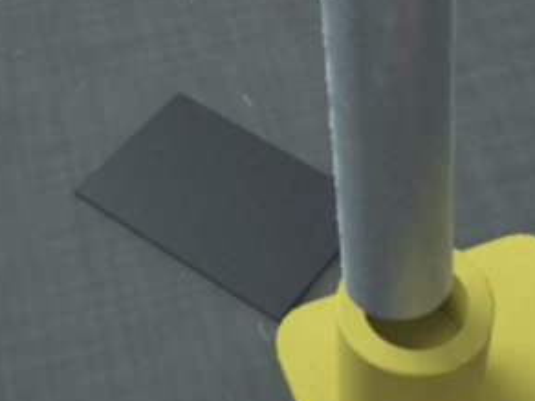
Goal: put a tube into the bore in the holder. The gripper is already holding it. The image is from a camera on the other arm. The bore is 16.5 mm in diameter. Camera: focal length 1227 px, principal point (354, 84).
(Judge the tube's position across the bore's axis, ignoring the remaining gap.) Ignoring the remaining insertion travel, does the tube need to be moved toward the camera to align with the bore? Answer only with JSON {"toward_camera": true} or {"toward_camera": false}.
{"toward_camera": false}
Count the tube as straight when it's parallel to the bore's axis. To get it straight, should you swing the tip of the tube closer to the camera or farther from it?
farther
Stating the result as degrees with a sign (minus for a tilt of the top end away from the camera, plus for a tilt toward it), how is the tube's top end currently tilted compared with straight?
-8°
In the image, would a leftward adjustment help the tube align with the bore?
No
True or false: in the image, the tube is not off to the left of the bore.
False
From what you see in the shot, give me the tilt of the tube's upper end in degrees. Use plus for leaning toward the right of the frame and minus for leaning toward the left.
-4°
